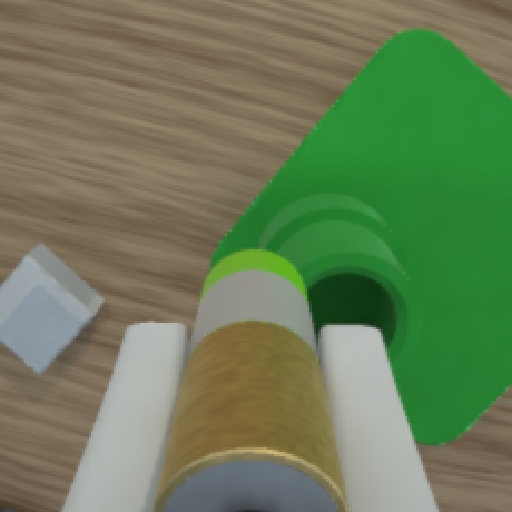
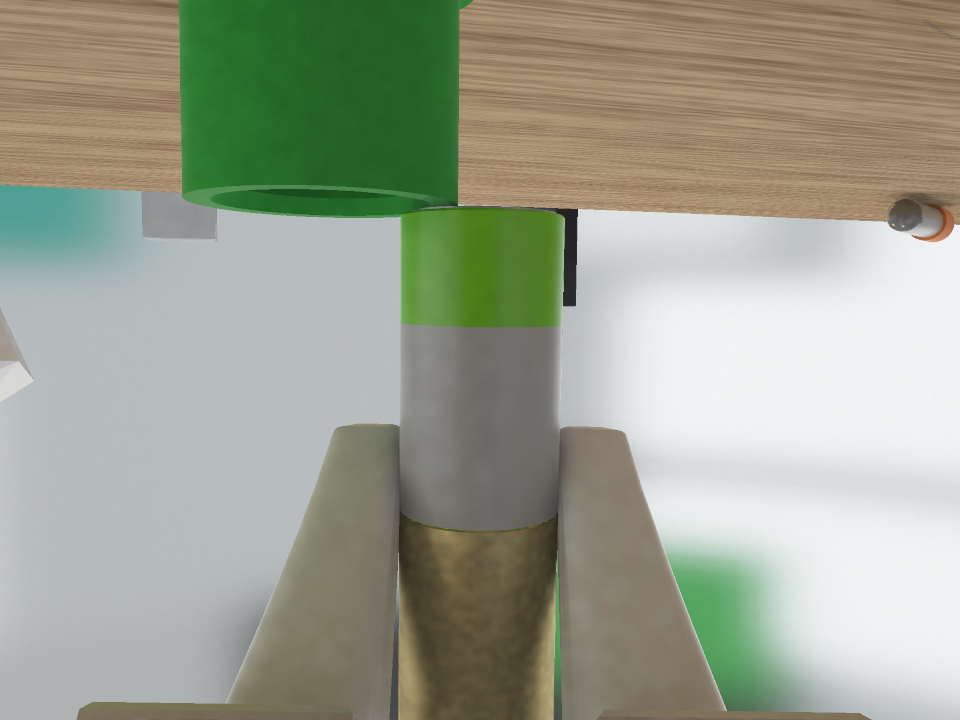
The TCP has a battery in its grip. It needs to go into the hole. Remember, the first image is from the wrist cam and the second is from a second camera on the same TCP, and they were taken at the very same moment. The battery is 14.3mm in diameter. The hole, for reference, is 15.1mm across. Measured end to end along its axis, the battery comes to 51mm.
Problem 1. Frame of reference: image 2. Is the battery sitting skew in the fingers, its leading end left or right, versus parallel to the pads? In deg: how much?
0.0 degrees
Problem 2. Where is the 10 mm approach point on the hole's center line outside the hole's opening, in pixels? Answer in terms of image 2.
(325, 326)
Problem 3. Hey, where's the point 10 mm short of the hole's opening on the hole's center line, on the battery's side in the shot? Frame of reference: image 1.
(355, 357)
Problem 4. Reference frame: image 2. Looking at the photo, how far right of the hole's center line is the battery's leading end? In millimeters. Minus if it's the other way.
13.3
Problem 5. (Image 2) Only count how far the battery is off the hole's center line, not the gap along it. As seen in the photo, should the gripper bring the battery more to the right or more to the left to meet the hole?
It should bring it more to the left.
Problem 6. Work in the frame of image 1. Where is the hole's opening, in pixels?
(346, 327)
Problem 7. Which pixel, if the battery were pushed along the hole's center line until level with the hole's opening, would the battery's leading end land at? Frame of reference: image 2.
(482, 211)
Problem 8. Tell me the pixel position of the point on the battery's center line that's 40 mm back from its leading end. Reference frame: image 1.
(251, 459)
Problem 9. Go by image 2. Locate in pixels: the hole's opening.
(324, 204)
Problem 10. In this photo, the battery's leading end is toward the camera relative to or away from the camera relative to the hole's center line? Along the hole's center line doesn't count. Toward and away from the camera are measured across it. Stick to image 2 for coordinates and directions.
Away
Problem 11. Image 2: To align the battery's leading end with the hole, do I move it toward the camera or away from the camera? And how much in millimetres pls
Toward, 2.8 mm
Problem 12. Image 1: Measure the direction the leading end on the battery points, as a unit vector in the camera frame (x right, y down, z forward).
[0.01, -0.29, 0.96]
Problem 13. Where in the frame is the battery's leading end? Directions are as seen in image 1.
(254, 298)
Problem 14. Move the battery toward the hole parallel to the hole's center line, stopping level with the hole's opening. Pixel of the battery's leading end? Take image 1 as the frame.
(254, 298)
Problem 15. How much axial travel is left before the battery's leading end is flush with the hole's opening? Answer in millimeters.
0.2 mm
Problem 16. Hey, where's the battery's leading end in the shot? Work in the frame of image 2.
(482, 213)
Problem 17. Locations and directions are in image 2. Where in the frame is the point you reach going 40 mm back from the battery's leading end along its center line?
(476, 654)
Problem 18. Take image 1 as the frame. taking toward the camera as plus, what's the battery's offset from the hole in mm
+6.4 mm
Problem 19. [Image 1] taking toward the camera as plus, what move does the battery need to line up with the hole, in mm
-6.4 mm
